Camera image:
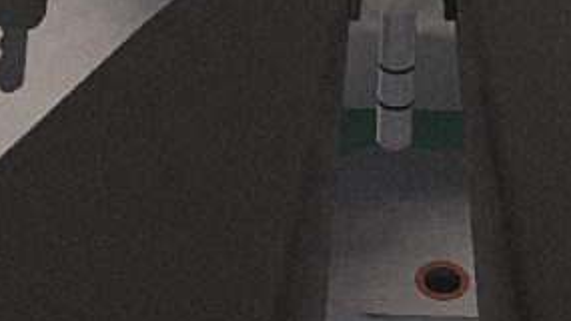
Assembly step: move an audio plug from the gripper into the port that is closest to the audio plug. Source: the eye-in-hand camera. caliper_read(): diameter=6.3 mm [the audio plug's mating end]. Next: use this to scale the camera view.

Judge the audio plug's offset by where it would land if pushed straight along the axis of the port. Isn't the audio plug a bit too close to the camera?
No
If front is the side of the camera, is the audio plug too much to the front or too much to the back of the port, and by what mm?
Too much to the back, 8.1 mm.
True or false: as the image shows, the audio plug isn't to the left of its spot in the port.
False
